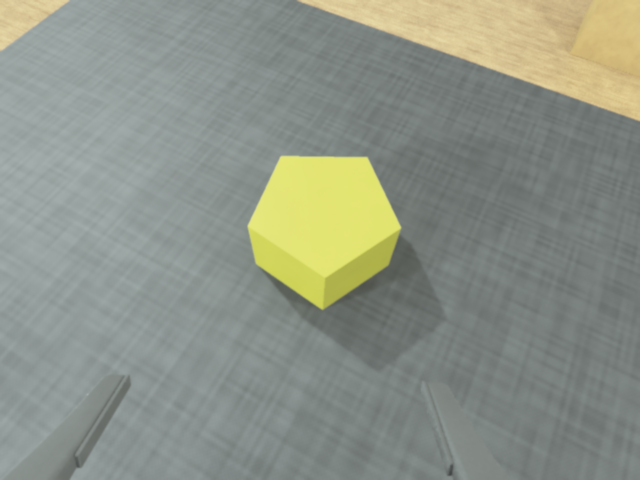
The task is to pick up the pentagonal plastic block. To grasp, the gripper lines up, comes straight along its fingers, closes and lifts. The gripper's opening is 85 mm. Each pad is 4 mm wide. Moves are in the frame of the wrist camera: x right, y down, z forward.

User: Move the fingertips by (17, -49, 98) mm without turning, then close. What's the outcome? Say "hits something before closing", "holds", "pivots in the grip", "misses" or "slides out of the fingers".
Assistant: holds

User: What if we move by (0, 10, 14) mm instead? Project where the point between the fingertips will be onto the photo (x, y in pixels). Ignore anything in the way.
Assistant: (280, 399)
